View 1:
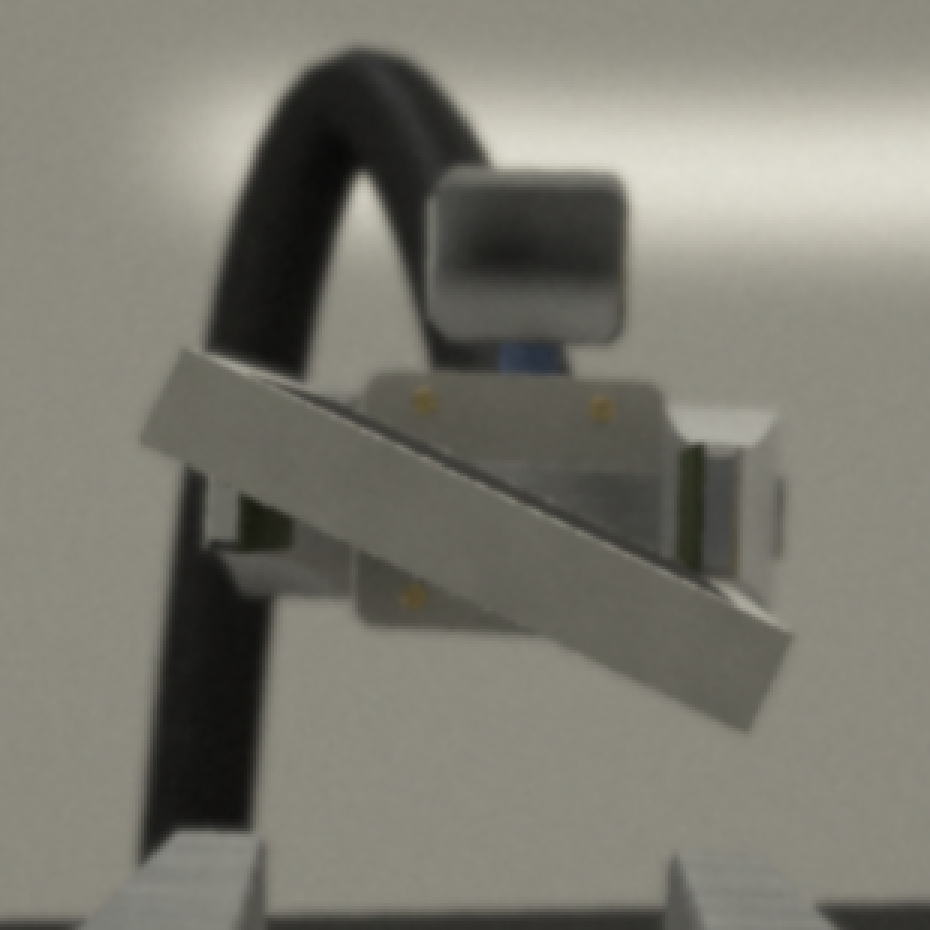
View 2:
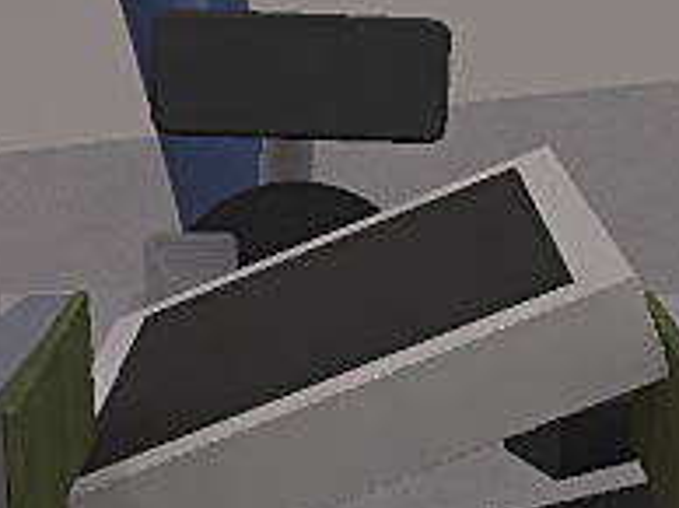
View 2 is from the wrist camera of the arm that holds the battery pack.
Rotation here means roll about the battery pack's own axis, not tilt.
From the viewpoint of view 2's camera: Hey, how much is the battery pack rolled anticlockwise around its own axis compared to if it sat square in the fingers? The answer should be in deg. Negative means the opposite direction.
22.4
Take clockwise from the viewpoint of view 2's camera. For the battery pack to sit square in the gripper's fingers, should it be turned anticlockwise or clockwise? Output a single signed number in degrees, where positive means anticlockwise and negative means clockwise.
-22.4
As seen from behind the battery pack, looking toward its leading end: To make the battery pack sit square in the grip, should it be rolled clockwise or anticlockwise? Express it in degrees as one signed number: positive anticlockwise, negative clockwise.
-22.4
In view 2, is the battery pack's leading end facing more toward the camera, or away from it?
away
